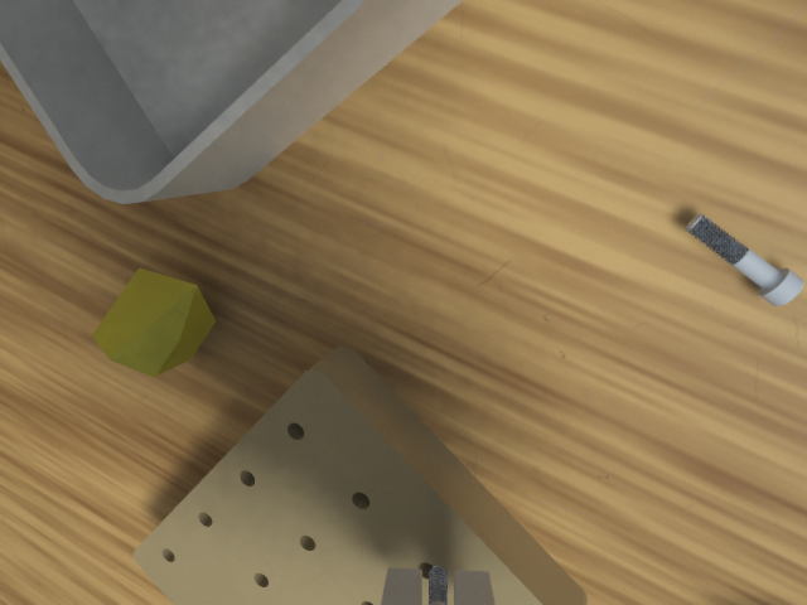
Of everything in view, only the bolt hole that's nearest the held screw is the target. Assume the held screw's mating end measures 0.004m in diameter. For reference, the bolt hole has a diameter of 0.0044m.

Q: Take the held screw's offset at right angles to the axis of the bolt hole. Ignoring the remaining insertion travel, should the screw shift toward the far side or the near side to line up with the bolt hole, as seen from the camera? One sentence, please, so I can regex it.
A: It should shift toward the far side.
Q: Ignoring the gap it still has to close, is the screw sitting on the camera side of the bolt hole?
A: Yes
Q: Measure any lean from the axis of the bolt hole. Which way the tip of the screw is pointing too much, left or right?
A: It points too much to the left.
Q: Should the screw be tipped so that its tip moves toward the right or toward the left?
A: Its tip should move toward the right.
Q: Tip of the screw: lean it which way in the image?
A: Right
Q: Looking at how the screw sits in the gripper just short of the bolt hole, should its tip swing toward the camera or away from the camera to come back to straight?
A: Its tip should swing 7° toward the camera.
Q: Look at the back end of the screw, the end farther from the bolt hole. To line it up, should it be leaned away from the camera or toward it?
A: Away
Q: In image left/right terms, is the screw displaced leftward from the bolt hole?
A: No
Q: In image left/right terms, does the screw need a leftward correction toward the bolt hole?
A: Yes
